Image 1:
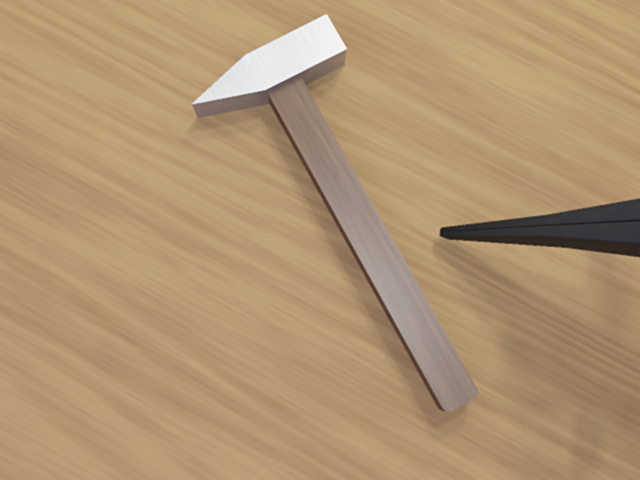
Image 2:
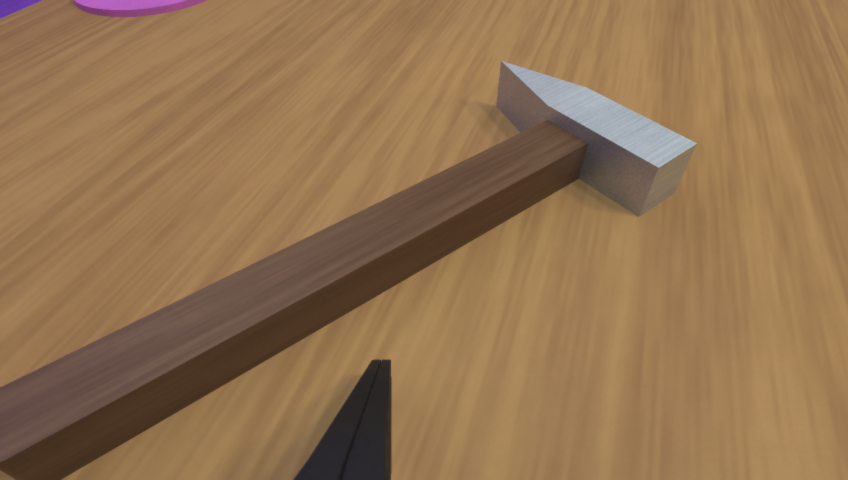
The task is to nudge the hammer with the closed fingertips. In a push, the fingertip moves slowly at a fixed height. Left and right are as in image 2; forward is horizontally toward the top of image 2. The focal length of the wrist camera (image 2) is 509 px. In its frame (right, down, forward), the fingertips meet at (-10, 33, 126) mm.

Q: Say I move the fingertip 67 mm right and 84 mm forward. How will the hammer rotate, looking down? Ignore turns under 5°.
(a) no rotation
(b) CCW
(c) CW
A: a

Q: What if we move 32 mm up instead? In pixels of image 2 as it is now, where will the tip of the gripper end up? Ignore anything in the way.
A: (371, 291)

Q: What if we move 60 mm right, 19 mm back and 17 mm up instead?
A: (674, 411)

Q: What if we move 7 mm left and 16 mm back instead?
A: (347, 435)
